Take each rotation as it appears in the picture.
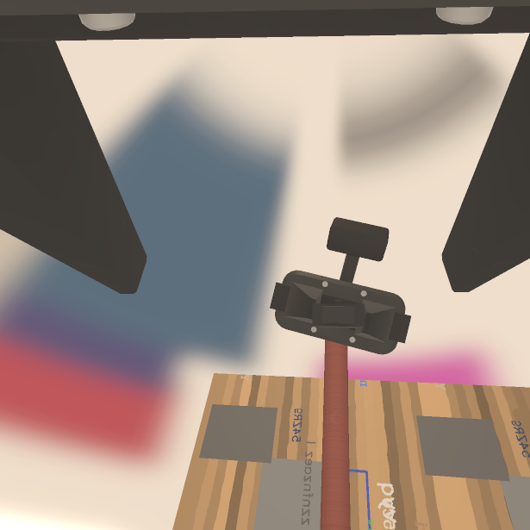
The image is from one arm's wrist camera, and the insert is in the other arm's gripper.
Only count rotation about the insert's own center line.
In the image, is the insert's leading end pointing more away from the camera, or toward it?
Toward
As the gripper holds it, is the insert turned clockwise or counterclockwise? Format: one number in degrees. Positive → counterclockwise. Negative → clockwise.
13.8
